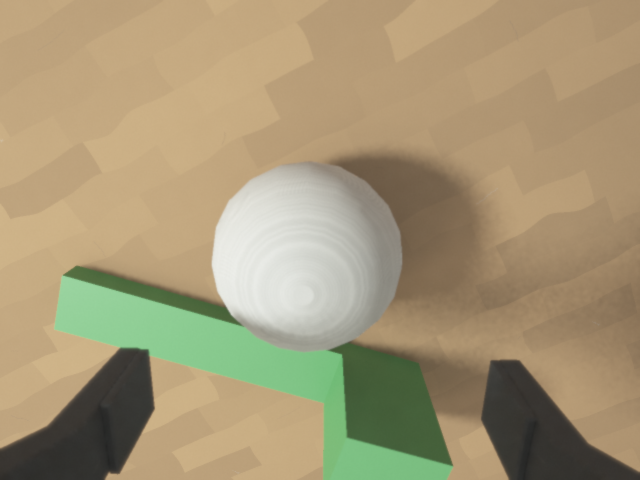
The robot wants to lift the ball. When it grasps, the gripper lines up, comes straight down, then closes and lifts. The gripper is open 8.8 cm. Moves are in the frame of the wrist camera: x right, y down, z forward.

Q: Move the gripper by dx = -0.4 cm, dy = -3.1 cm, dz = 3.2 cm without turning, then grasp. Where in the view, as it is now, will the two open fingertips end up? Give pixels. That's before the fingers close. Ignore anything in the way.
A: [176, 256] and [438, 264]

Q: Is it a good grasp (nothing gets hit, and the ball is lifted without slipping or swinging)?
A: Yes.
